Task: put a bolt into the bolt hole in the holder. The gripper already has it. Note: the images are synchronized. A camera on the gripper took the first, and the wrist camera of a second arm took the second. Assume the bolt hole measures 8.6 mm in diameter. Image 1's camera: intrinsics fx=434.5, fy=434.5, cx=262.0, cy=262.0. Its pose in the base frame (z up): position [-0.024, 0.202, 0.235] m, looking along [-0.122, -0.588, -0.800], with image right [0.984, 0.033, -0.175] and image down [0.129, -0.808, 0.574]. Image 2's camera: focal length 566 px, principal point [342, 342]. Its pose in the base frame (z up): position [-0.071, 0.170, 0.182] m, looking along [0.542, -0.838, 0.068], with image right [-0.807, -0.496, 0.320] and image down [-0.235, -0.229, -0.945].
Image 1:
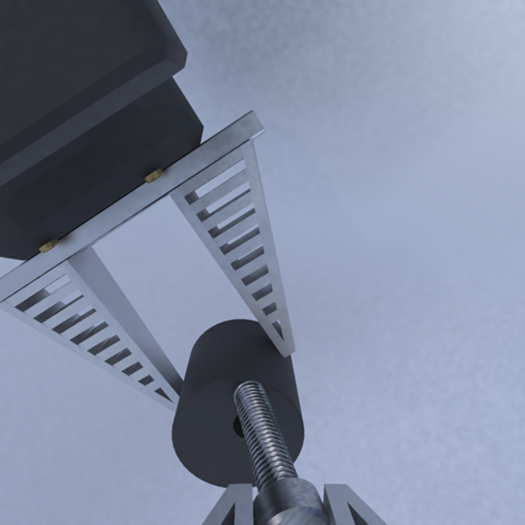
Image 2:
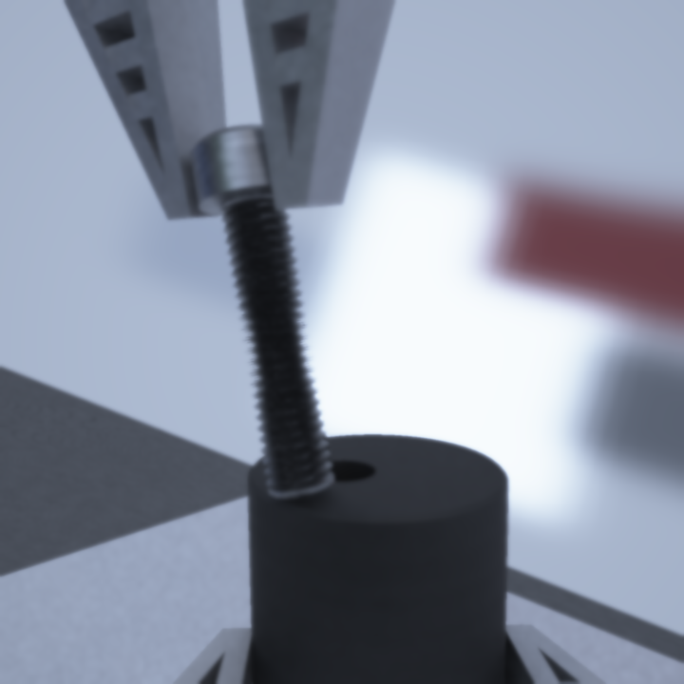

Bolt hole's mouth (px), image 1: [249, 425]
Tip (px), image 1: [249, 394]
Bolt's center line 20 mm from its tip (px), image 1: [267, 451]
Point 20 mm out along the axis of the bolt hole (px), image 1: [250, 487]
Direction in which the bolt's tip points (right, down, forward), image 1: [-0.21, -0.30, 0.93]
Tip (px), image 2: [301, 487]
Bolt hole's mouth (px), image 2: [343, 470]
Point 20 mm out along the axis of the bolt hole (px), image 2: [341, 317]
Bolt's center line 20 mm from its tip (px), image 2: [273, 317]
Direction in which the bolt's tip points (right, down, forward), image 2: [0.17, 0.99, 0.01]
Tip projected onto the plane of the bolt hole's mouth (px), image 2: [301, 494]
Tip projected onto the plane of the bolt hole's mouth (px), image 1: [249, 392]
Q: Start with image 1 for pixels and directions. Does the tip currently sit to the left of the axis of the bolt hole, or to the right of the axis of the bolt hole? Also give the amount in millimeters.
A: Left, 0.1 mm
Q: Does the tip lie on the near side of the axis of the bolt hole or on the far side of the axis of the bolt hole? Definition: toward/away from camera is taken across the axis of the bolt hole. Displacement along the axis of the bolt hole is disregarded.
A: Near side
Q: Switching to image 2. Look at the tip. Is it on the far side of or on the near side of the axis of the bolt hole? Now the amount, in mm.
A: Near side, 8.3 mm
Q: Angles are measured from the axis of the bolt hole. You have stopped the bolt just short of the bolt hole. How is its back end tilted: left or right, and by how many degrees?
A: Left, 8.9°
